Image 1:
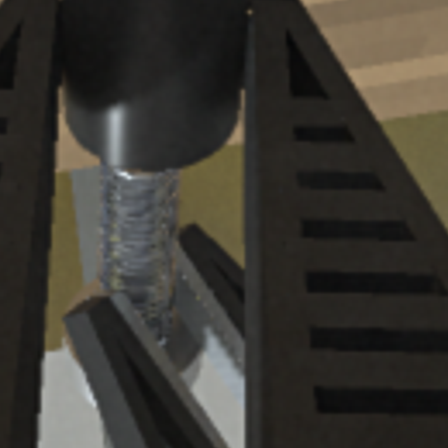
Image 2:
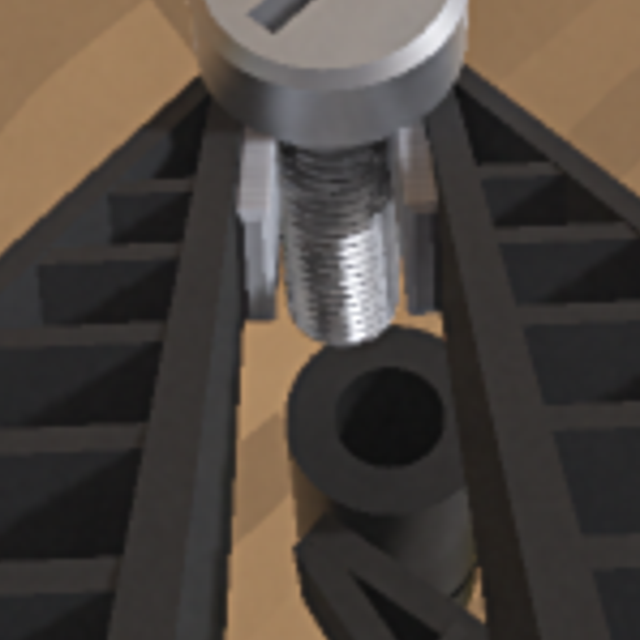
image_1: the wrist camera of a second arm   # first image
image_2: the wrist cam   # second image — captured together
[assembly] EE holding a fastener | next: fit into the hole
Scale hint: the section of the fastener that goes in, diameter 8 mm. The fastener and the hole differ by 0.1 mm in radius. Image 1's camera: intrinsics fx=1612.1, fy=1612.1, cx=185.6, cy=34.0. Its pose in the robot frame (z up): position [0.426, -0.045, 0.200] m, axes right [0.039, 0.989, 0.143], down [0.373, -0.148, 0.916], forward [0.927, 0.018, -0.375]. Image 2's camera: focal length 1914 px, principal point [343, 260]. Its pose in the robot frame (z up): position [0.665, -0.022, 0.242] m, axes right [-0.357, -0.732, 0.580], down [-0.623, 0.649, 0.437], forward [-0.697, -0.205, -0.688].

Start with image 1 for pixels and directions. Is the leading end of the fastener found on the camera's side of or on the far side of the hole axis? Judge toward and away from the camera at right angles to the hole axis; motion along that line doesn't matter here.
Far side
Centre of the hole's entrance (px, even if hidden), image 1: [151, 103]
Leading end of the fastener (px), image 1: [142, 144]
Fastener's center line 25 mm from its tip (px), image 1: [135, 297]
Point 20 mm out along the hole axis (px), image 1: [147, 244]
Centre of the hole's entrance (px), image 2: [389, 417]
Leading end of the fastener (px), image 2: [342, 300]
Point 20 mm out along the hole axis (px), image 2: [389, 288]
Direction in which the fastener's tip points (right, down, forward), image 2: [0.02, 0.51, 0.86]
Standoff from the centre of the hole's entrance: 11.2 mm
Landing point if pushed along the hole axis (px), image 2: [345, 370]
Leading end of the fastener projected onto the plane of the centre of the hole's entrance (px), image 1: [143, 62]

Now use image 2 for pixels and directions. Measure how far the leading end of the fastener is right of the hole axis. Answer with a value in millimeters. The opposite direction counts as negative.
-3.2

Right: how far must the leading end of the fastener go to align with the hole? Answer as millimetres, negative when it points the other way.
3.2

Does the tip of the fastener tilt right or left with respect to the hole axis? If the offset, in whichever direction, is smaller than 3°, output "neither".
neither
